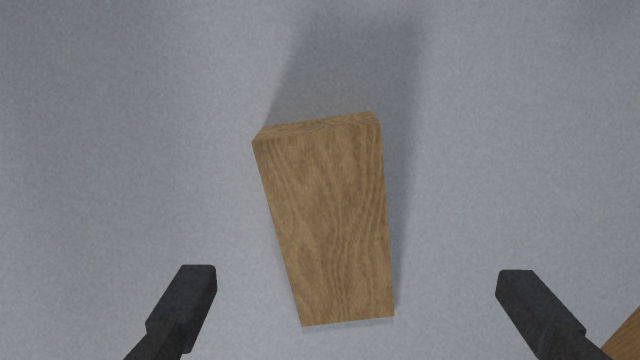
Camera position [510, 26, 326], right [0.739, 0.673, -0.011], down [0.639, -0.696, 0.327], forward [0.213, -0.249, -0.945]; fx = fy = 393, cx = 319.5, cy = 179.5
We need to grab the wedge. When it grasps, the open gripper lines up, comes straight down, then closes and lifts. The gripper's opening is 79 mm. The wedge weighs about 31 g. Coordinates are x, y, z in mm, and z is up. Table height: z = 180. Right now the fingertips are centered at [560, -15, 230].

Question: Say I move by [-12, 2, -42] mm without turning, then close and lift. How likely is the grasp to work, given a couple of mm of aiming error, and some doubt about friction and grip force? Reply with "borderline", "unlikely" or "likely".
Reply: likely
